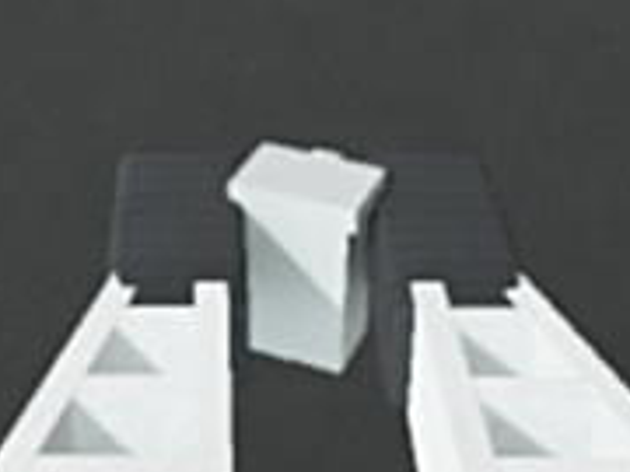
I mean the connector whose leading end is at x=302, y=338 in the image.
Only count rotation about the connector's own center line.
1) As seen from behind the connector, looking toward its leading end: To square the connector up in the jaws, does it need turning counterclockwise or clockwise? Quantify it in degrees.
Counterclockwise, 24°

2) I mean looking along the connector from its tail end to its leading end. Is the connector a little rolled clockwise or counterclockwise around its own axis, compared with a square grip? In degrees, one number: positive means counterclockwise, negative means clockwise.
-24
